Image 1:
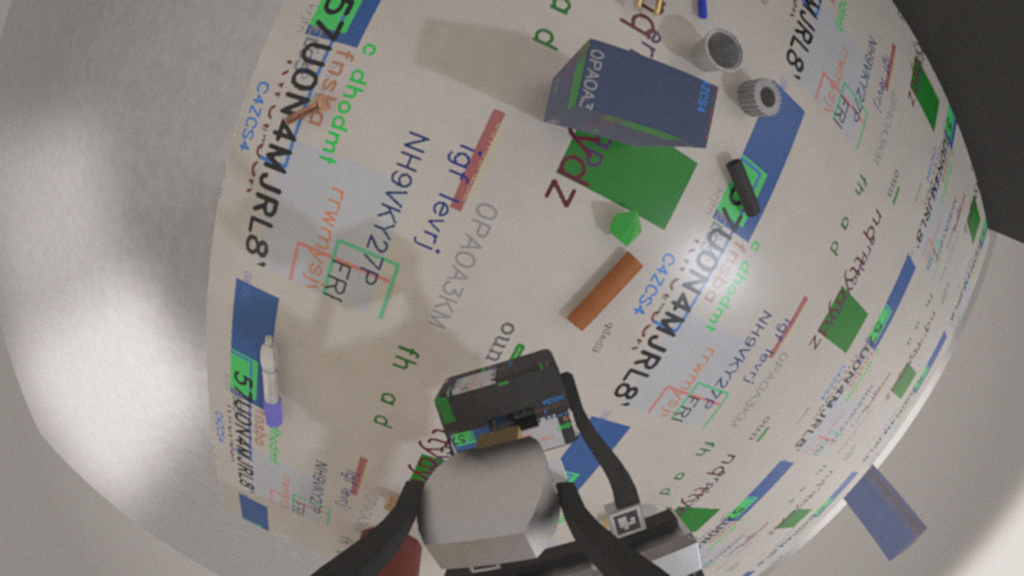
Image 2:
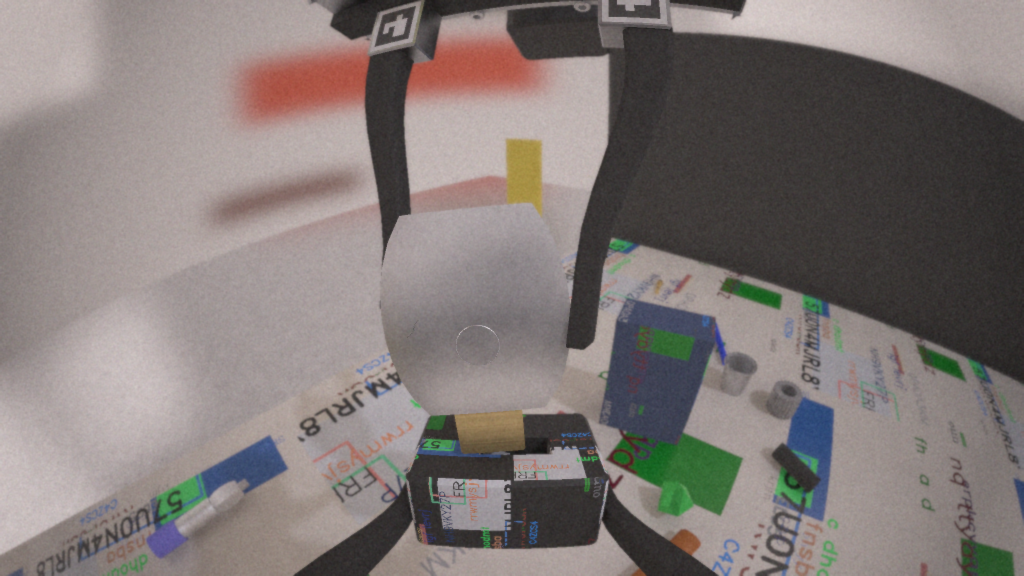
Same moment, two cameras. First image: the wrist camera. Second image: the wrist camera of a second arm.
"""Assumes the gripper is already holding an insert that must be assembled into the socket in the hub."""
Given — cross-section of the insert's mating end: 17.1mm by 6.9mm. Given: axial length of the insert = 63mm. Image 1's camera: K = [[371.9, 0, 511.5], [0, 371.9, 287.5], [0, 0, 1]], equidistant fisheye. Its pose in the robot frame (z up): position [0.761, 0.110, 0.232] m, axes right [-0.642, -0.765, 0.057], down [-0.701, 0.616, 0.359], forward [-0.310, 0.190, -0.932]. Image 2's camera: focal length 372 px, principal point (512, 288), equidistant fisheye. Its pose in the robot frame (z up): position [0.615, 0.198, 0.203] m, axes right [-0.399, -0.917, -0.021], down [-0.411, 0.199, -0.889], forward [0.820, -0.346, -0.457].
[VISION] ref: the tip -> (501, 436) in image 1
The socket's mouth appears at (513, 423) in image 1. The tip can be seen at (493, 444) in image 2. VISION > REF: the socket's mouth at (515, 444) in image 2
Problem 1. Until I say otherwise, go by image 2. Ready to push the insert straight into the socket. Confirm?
No. Tilt the insert's tail end 5° right and 4° away from the camera, pivoting on its tip. Shift the insert 6.1 mm right and 3.6 mm away from the camera. Then push it straight in.
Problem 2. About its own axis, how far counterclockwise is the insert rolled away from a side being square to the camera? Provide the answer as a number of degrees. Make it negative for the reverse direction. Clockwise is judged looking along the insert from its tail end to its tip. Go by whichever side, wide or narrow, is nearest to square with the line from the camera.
-5
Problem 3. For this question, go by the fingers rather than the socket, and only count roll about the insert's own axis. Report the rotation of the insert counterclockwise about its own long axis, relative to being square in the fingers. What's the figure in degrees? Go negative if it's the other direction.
21
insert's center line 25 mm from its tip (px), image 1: (494, 473)
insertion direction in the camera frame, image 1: [0.00, -0.06, 1.00]
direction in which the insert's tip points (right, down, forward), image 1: [0.07, -0.16, 0.99]
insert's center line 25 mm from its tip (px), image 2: (483, 364)
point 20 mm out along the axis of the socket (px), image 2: (516, 382)
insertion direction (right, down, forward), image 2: [-0.01, 0.99, 0.16]
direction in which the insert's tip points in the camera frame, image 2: [0.08, 0.97, 0.23]
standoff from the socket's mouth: 2.4 mm
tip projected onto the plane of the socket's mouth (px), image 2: (493, 451)
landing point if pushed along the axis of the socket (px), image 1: (501, 434)
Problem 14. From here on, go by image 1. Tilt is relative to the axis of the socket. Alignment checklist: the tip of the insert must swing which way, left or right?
left
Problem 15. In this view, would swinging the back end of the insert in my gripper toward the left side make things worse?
Yes
